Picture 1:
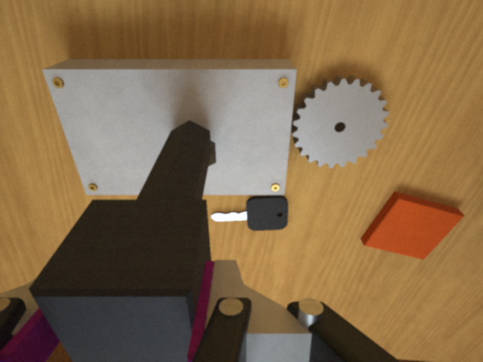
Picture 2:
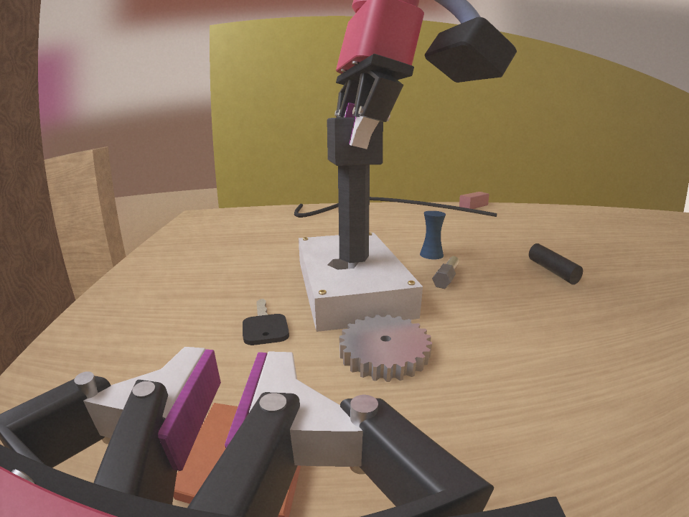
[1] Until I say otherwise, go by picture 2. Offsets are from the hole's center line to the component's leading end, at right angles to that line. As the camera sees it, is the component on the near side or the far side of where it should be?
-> the far side

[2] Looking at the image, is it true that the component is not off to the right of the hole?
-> No
